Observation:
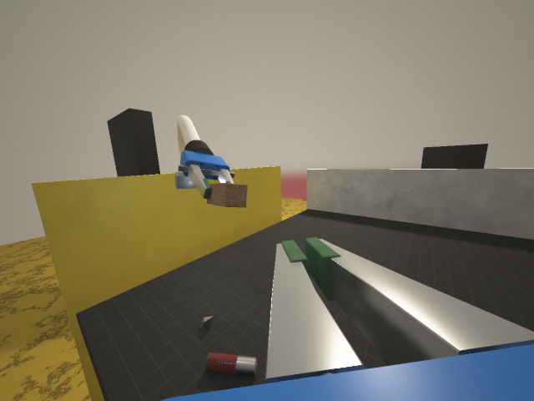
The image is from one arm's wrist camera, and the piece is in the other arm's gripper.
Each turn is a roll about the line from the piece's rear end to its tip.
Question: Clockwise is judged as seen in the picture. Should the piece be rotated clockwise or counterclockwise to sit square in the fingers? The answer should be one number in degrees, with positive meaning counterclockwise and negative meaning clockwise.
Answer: 0

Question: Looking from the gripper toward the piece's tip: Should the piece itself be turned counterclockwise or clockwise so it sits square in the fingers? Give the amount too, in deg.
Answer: 0°
